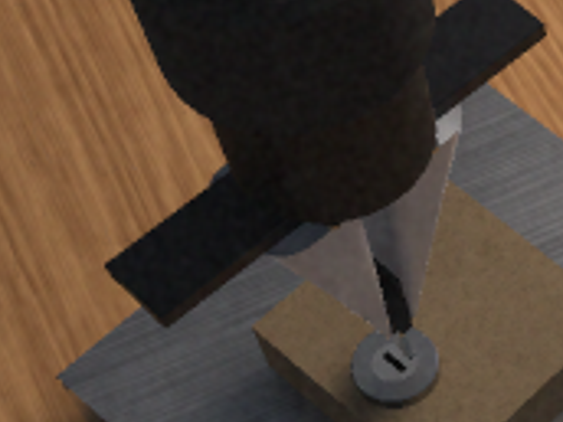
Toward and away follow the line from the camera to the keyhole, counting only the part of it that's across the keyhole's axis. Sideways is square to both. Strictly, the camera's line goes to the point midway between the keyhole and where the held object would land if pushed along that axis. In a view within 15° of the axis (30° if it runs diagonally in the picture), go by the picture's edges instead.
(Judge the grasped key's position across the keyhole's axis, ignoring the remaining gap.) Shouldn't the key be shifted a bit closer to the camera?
No
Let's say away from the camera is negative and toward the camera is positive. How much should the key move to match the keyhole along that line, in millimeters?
-2.8 mm
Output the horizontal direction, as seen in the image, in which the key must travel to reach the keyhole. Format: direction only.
left
